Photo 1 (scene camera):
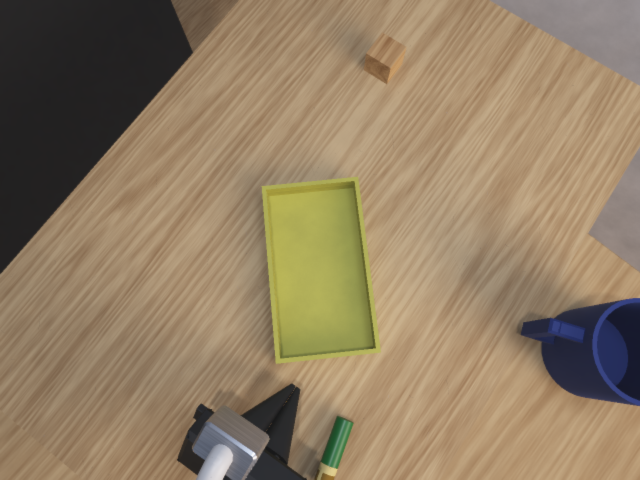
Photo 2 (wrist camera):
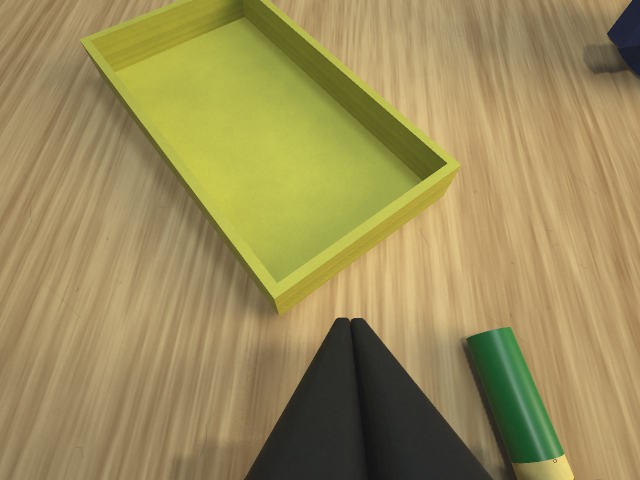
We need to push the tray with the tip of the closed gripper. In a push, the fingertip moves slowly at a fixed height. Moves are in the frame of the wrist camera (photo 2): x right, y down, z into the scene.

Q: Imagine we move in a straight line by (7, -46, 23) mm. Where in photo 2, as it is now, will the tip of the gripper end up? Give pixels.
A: (362, 203)

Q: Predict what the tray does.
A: It slides, and turns counterclockwise by about 10° (seen from above).
